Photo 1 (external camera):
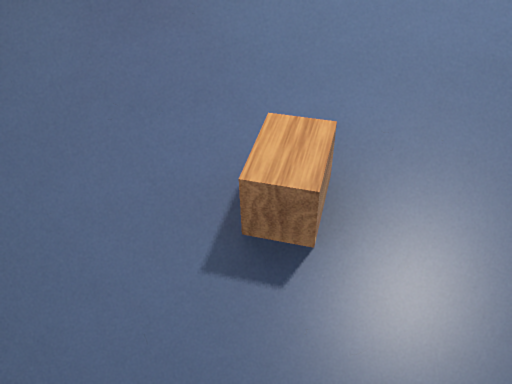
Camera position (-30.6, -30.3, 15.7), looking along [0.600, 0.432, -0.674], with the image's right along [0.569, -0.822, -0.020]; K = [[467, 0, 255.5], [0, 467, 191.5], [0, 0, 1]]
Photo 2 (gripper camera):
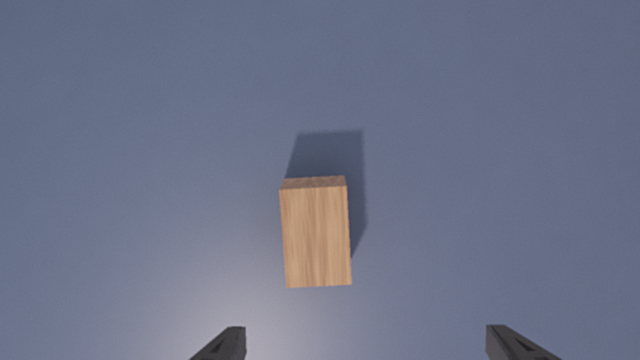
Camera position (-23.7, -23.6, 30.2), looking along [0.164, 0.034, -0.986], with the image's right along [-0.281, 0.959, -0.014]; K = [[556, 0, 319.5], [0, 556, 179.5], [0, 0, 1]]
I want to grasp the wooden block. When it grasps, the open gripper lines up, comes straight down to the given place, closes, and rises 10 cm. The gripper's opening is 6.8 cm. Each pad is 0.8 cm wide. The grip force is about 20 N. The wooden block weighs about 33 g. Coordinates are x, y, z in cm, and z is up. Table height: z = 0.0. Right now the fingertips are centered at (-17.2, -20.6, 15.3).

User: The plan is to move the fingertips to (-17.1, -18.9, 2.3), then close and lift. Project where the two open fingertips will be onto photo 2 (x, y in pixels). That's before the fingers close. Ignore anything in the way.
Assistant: (313, 237) and (445, 236)

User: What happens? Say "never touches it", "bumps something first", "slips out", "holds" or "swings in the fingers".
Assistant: bumps something first

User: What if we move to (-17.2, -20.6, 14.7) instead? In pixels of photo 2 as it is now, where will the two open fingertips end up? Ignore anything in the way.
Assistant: (249, 331) and (480, 329)

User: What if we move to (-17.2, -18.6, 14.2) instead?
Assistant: (314, 340) and (537, 338)
